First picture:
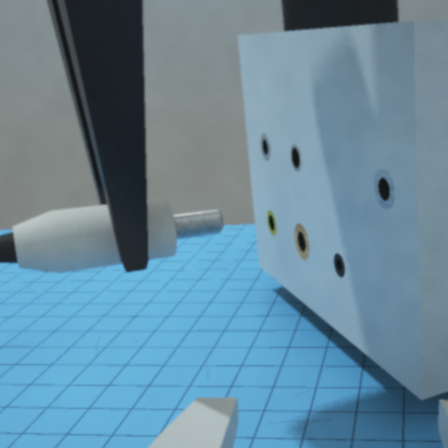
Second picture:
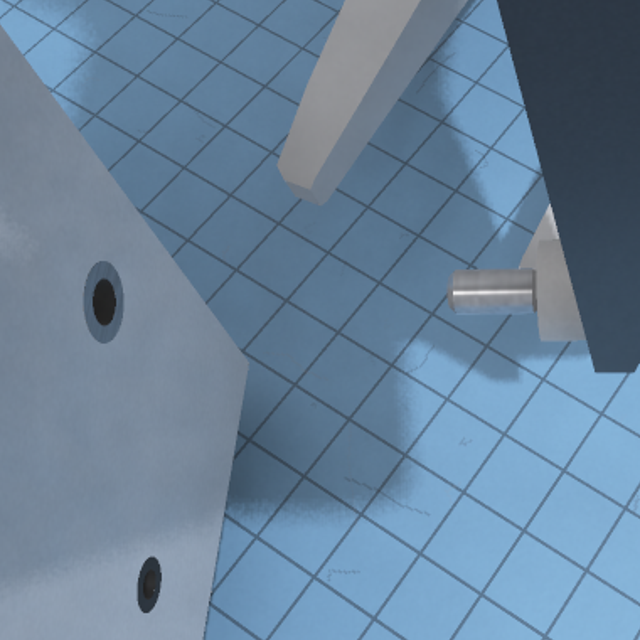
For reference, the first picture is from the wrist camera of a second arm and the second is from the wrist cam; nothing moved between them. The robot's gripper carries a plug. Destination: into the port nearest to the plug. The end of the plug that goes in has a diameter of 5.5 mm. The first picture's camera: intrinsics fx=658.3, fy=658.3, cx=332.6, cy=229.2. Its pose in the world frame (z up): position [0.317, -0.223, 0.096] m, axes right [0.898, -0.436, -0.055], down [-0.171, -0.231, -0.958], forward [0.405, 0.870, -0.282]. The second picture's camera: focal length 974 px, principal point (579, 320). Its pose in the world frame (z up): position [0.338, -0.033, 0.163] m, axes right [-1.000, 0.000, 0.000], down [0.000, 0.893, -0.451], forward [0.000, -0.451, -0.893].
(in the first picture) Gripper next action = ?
Swing the plug's back end 2° toward the bottom of the picture, pivoting on its tip. Shift the plug 1 mm toward the top of the picture and 1 mm away from the viewer. Then push it straight in.
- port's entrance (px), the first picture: (384, 189)
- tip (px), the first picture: (221, 220)
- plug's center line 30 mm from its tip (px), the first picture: (72, 240)
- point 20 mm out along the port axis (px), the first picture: (308, 201)
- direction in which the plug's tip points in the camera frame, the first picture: [0.90, -0.13, 0.41]
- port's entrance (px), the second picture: (104, 302)
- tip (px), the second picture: (449, 292)
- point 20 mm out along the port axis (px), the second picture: (271, 302)
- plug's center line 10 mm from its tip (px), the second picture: (532, 290)
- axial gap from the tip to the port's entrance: 41 mm
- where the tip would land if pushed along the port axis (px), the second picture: (108, 292)
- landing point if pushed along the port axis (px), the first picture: (387, 192)

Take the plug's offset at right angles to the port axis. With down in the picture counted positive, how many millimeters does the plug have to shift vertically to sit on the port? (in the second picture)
1 mm

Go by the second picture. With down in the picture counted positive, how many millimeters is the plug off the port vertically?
-1 mm
